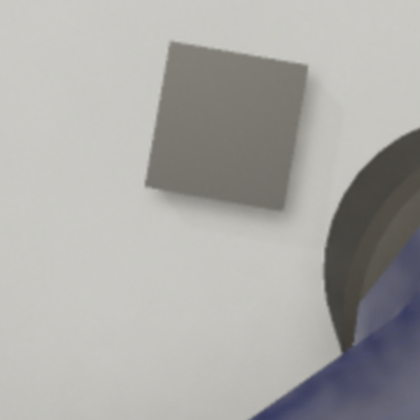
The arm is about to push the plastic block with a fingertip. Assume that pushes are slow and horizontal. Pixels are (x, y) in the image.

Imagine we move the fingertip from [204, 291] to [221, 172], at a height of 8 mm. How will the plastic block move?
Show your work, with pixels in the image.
In the image, it goes mostly up.
The center of mass is at [227, 123].
The push's line passes through the center of mass.
Pushing up, through the center of mass, slides it with almost no turn.
Answer: It slides along with almost no turn.
